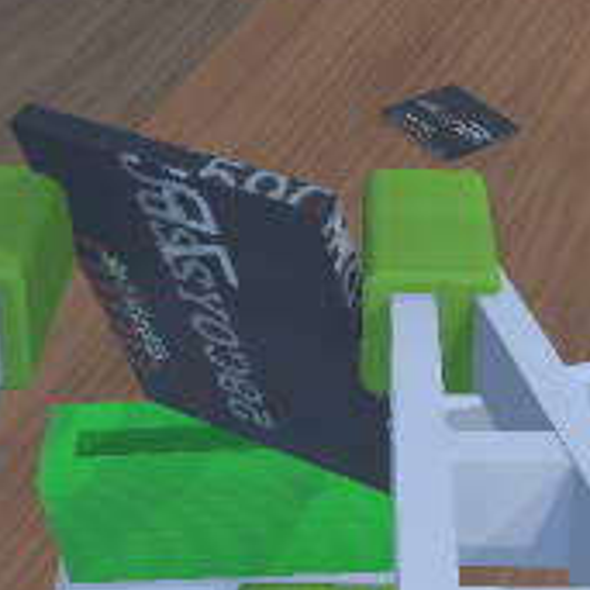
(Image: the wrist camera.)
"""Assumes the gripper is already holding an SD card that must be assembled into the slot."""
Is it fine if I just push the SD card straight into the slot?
Not yet. Swing the SD card's back end 7° to the right and 3° away from the viewer, pivoting on its leading end. Twist it 29° anticlockwise, as seen from its back end. Move the SD card 4.1 mm to the left and 5.0 mm away from the viewer. Then guide it straight in.
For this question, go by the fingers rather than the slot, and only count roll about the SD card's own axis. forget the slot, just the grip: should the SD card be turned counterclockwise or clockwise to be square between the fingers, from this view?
counterclockwise
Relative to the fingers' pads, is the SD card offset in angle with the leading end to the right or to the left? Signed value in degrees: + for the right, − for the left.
12
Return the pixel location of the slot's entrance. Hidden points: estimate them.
(225, 435)
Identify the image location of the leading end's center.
(280, 439)
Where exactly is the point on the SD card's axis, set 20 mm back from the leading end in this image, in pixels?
(212, 274)
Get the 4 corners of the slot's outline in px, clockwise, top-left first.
(77, 428), (378, 415), (378, 441), (72, 455)
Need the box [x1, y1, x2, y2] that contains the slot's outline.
[72, 415, 378, 455]
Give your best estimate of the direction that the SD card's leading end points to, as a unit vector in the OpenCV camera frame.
[0.20, 0.73, 0.65]
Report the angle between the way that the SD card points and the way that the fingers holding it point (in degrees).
69
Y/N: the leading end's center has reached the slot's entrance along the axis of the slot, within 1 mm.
No
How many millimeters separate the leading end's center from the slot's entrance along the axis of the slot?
4.2 mm
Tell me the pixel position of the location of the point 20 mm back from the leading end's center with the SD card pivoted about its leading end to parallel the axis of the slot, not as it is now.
(246, 253)
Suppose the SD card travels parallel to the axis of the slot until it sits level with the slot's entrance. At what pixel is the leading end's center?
(286, 473)
